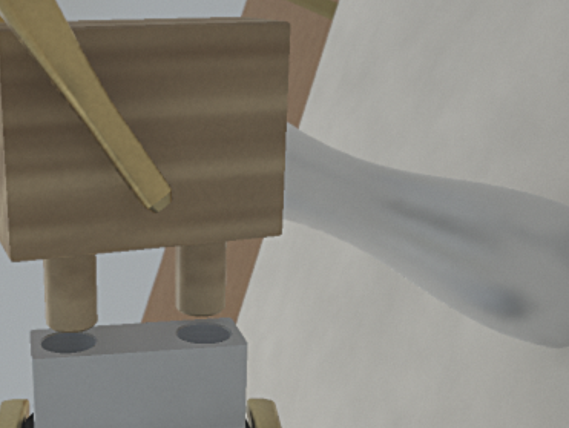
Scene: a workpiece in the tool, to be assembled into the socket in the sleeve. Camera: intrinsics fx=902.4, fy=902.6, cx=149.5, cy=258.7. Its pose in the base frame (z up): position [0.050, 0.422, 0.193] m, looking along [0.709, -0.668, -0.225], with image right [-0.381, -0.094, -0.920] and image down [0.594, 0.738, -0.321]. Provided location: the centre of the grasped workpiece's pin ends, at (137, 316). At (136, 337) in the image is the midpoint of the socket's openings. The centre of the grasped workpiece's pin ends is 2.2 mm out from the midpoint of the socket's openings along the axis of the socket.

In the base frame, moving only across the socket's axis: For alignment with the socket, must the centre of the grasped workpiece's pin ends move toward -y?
No

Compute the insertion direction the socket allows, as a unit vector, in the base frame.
[0.78, 0.50, -0.38]

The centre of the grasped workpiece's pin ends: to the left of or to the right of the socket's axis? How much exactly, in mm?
Right, 0.2 mm

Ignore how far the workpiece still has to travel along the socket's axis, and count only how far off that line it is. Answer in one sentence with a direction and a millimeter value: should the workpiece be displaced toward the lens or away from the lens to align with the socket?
It should be displaced 3.7 mm toward the lens.

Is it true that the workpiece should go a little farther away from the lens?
No

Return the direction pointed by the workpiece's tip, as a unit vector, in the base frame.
[0.78, 0.50, -0.38]

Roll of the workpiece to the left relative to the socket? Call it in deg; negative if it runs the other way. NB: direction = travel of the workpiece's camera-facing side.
-9

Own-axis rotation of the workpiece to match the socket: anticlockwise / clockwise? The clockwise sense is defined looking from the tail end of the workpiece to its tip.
Clockwise

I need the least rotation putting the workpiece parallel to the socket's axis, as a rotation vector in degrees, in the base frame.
[0, 0, 0]

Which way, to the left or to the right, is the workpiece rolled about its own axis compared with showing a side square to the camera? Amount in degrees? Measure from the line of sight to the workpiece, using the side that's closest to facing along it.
Right, 17°
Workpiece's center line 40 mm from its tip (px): (134, 76)
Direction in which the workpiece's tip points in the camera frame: [0.01, 0.95, 0.31]
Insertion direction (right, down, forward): [0.01, 0.95, 0.31]
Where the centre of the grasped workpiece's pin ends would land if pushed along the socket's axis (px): (137, 328)
